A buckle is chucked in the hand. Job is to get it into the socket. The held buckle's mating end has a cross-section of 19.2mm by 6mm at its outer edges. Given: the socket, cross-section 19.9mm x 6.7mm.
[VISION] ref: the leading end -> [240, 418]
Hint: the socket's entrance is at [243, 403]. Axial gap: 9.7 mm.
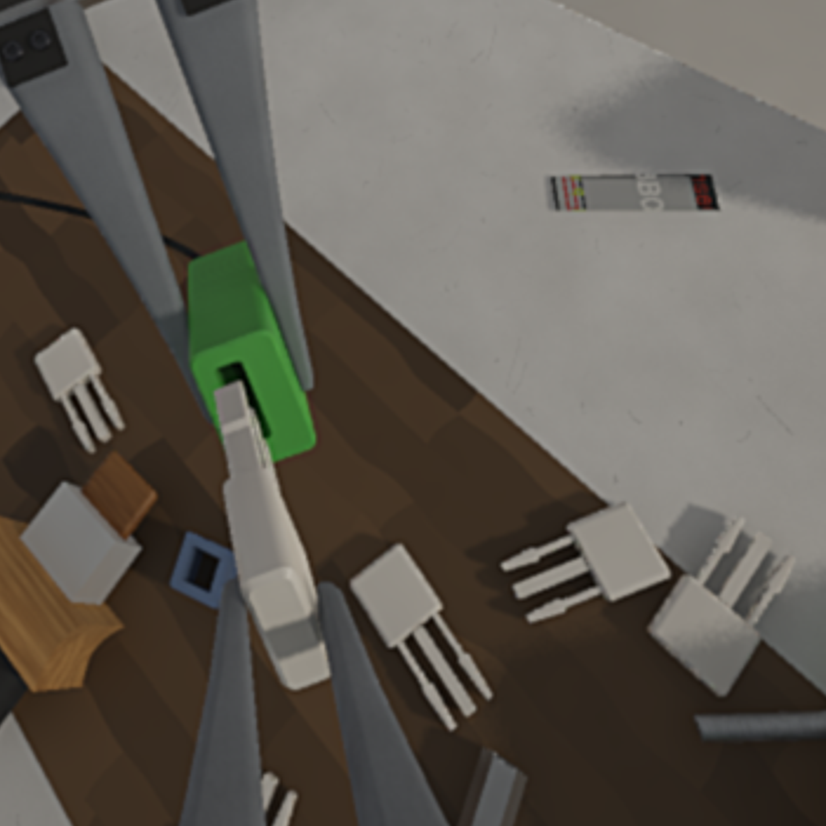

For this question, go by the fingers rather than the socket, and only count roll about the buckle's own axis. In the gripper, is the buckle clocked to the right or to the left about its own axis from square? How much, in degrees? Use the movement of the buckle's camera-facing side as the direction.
23° left
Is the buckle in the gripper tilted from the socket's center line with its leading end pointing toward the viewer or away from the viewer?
Toward
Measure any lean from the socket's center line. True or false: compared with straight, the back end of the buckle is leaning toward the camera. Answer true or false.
false
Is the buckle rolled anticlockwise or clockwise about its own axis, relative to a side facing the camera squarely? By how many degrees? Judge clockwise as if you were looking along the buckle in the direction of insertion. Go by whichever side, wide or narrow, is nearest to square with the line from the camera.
9° anticlockwise
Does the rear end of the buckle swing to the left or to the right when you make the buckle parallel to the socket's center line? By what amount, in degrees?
4° left
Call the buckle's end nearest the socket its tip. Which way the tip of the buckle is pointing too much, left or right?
It points too much to the left.
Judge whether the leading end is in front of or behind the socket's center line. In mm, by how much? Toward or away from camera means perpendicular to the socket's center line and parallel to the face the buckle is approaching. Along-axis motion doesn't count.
2.8 mm in front
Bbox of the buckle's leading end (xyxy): [213, 380, 267, 455]
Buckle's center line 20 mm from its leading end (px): [257, 492]
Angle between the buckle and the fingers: 8°
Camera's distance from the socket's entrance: 20.5 cm
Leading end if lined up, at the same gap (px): [246, 430]
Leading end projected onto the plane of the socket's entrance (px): [237, 391]
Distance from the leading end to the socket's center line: 2.9 mm
